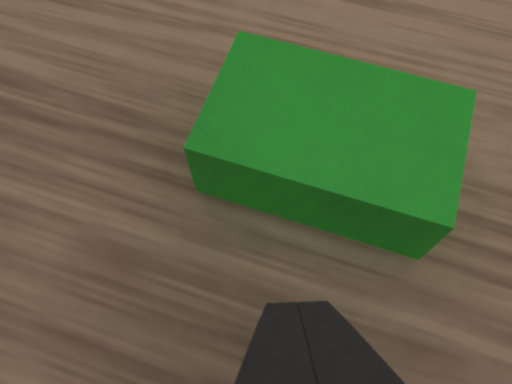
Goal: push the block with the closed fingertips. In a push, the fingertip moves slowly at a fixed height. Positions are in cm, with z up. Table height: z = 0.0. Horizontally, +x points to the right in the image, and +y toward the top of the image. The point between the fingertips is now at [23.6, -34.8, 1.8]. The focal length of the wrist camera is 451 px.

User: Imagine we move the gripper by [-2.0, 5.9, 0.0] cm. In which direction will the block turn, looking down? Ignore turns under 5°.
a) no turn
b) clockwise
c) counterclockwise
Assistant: b

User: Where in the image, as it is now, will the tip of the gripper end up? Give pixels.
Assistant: [221, 116]

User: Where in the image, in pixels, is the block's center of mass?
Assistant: [327, 143]

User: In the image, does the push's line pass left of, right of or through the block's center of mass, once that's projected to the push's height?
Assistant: Left of it

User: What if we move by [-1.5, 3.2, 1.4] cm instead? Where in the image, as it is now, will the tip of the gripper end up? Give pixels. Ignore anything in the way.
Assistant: [233, 171]

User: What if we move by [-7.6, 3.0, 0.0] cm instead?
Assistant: [15, 203]

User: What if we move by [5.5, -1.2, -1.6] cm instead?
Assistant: [500, 371]

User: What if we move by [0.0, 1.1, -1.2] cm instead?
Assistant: [291, 282]

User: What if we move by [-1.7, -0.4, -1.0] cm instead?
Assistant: [228, 338]
